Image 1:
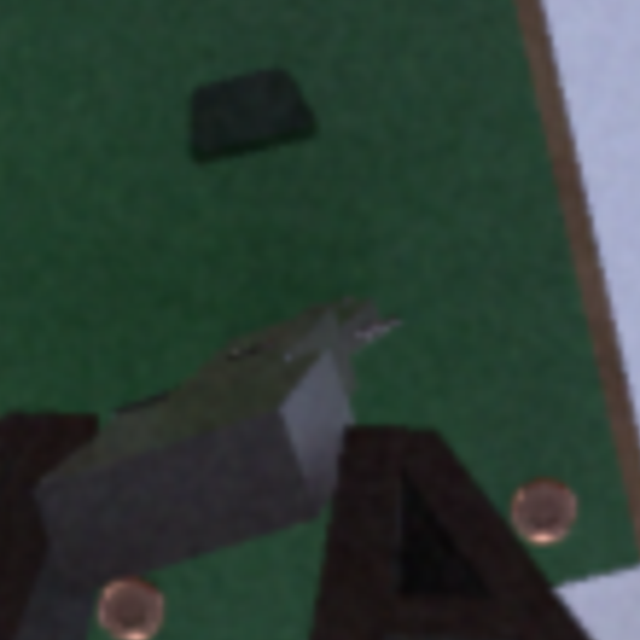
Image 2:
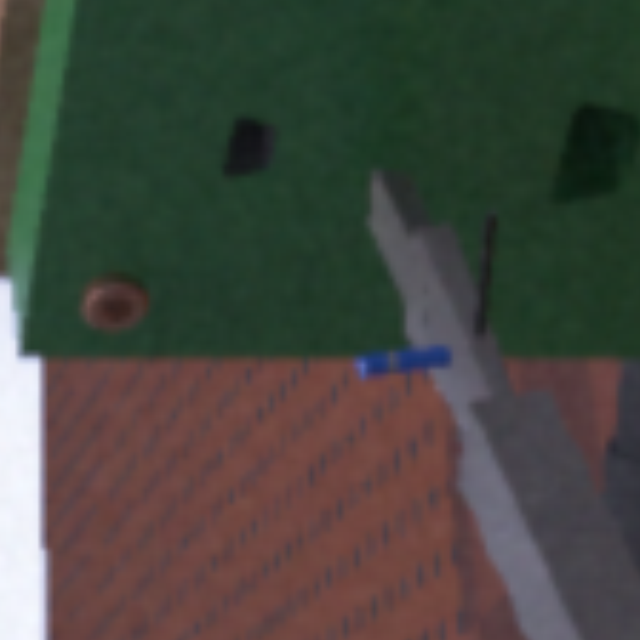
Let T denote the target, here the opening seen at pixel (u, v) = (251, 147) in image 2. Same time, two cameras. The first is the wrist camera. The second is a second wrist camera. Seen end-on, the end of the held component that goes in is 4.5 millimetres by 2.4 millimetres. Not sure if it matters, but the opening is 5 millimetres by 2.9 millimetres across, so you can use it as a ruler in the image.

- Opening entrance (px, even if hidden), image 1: [330, 453]
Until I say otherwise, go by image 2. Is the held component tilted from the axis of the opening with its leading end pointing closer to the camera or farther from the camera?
Farther
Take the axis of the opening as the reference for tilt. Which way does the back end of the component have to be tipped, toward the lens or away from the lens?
Away from the lens
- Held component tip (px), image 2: [389, 195]
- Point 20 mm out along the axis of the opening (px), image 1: [340, 528]
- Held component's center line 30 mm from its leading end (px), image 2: [546, 528]
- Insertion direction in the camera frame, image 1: [-0.05, -0.17, 0.98]
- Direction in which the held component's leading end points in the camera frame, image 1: [0.07, -0.11, 0.99]
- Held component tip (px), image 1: [330, 319]
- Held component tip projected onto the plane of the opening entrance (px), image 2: [384, 175]
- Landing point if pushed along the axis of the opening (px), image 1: [330, 314]
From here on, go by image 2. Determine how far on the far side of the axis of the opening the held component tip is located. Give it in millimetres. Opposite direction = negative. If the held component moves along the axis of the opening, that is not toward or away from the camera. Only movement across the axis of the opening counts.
5
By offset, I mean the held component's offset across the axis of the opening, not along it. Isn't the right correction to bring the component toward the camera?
Yes
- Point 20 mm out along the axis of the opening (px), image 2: [300, 384]
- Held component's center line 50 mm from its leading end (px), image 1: [229, 438]
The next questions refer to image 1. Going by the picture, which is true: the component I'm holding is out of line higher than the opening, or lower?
higher
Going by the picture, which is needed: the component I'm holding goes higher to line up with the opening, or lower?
lower
